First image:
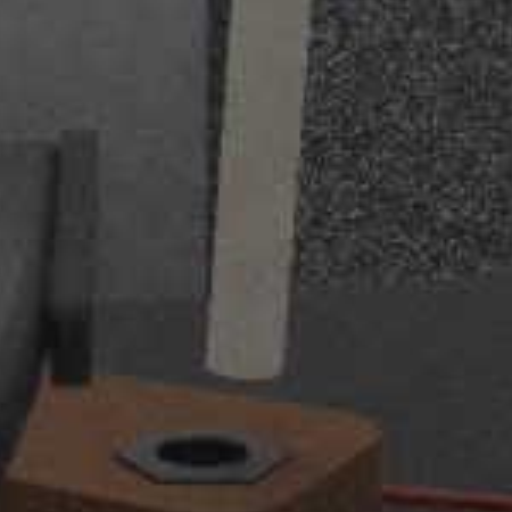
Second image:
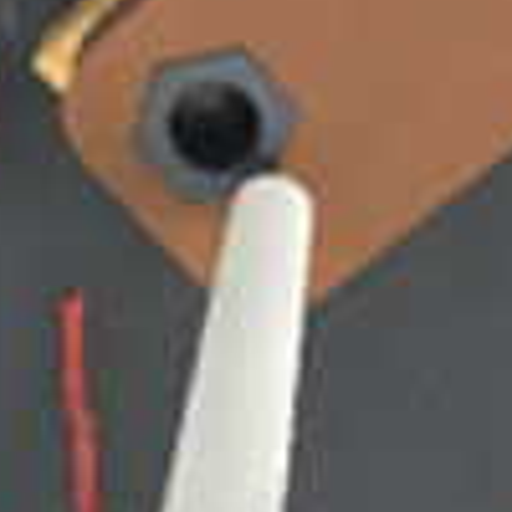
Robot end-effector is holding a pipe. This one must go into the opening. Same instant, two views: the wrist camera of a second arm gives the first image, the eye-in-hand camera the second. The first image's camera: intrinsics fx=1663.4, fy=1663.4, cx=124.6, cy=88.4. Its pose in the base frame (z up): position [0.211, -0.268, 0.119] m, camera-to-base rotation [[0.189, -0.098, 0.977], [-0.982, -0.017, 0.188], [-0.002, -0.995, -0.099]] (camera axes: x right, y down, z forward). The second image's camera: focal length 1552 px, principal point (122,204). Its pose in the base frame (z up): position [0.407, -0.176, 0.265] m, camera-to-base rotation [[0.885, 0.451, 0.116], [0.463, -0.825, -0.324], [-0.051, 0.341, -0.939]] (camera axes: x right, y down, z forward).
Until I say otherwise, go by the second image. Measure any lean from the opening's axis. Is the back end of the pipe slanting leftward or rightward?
It slants leftward.

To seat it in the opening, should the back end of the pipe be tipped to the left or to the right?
right

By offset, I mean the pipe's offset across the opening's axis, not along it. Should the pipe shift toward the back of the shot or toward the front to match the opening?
Toward the front

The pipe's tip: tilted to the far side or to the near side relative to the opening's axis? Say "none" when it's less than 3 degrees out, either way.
none

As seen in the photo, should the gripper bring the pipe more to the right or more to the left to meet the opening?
It should bring it more to the left.

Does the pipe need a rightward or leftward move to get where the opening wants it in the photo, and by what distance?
Leftward, 7.5 mm

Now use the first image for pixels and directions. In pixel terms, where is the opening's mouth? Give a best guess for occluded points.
(202,450)

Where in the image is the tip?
(244,366)

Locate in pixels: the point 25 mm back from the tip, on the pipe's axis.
(256,203)

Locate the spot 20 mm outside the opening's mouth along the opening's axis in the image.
(202,313)

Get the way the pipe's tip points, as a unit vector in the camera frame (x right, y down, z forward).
[-0.06, 0.98, 0.18]

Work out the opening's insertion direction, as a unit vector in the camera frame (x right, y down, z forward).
[0.00, 1.00, 0.10]

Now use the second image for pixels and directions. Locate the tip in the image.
(271,212)

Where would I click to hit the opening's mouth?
(214,128)

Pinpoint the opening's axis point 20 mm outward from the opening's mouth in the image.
(215,171)

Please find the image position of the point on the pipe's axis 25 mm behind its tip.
(260,283)

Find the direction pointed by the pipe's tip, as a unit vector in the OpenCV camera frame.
[0.15, -0.37, 0.92]

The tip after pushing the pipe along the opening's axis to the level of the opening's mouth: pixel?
(269,190)

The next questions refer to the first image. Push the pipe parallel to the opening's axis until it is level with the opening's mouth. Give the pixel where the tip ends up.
(244,427)

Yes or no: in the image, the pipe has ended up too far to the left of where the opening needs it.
No

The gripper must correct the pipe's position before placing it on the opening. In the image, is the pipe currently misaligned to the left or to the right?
To the right
